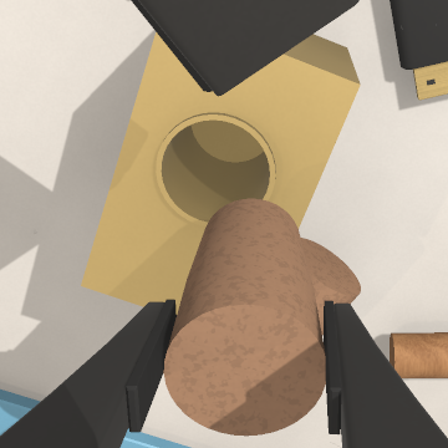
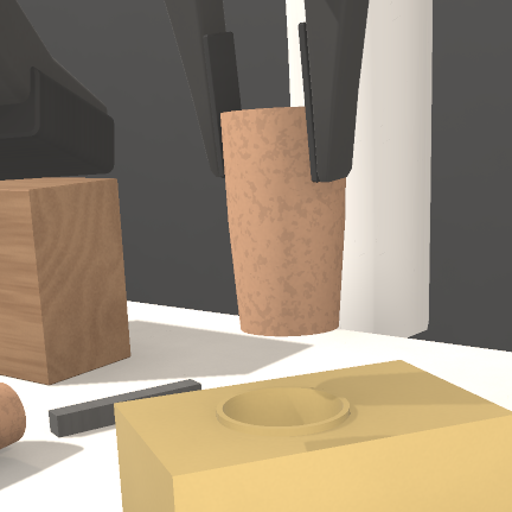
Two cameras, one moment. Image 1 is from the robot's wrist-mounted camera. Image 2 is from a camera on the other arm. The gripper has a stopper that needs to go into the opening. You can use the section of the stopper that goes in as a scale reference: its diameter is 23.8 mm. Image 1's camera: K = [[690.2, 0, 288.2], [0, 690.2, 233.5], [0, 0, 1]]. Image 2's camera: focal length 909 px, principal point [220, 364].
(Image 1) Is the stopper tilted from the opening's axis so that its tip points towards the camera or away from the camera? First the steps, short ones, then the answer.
If it were straight, the stopper would be seen about 25° from end-on
It's seen about 27° from end-on
Its back end leans 27 - 25 = 2° away from the camera, so its tip points towards the camera
Final answer: Towards
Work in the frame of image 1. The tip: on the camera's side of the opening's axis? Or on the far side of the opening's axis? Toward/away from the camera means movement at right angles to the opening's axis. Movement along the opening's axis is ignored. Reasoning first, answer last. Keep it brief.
Image 1: tip at [252, 243], opening at [215, 173]
Image 2: tip at [289, 327], opening at [282, 405]
Let g be the gap along the axis, d the offset away from image 1's camera, and s the offset to the right in image 1
s ≈ 11.1 mm
In image 1 it looks 11.3 mm out along the axis: 0.35 g + 0.93 d - 0.1 s = 11.3
In image 2 it looks 16.5 mm out along the axis: 0.95 g + 0.16 d + 0.28 s = 16.5
Solving: g = 12.7 mm, d = 8.6 mm
Final answer: Far side
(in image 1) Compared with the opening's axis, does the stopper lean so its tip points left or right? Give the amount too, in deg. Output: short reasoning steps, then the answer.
Tip at [252, 243]
30 mm back along its center line: [248, 323]
If it were straight, that would be at [240, 317]
The difference has a component of 9.2 px right
At about 5.81 px/mm, that's 9.2 / 5.81 = 1.6 mm
Its back end leans asin(1.6 / 30) = 3° that way, so its tip points left
Final answer: 3 degrees left
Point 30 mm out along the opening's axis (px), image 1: [196, 227]
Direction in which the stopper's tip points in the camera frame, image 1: [-0.03, -0.45, 0.89]
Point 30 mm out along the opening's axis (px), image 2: [278, 256]
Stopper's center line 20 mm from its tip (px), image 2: [286, 231]
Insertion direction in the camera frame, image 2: [0.05, 0.96, 0.28]
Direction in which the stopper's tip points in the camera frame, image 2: [0.04, 0.98, 0.22]
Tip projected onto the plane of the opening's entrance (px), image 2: [291, 384]
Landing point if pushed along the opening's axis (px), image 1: [255, 219]
